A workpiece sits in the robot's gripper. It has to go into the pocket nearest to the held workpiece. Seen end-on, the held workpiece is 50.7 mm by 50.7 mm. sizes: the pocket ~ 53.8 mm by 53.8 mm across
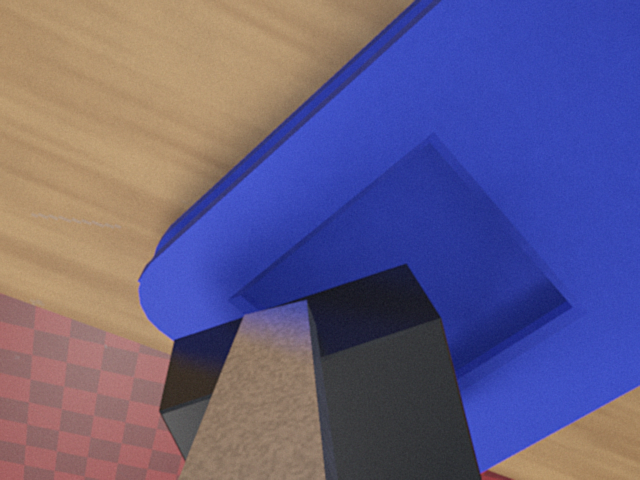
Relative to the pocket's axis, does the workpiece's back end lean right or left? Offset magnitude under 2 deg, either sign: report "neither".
Right

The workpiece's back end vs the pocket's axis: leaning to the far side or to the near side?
Near side

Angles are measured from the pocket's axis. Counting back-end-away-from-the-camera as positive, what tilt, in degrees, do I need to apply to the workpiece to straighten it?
7 degrees

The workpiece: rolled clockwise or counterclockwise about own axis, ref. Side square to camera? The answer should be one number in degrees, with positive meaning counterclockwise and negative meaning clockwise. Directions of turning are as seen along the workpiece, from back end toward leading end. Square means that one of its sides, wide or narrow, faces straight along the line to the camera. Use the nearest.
7

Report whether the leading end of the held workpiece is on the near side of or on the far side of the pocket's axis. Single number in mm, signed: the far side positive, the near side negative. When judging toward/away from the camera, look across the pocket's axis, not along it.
14.9

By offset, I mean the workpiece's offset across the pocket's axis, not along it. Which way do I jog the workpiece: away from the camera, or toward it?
toward

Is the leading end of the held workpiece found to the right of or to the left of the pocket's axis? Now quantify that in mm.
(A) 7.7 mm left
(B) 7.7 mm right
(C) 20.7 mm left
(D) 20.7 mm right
C

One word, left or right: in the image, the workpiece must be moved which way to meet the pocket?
right

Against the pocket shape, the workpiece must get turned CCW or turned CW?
CCW

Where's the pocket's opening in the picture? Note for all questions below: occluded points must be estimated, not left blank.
(409, 306)

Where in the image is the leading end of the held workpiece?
(325, 394)

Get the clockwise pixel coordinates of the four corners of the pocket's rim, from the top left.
(239, 300), (431, 145), (576, 312), (392, 427)

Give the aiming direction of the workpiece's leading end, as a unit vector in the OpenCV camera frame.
[-0.13, -0.36, 0.92]

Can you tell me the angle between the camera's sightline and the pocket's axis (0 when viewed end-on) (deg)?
37 deg

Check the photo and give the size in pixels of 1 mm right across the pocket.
4.5

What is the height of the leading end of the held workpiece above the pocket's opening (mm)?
9.7 mm

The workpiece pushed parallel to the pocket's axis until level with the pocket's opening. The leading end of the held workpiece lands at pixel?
(324, 364)

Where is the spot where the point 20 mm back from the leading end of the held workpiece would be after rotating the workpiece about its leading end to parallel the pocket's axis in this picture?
(325, 468)
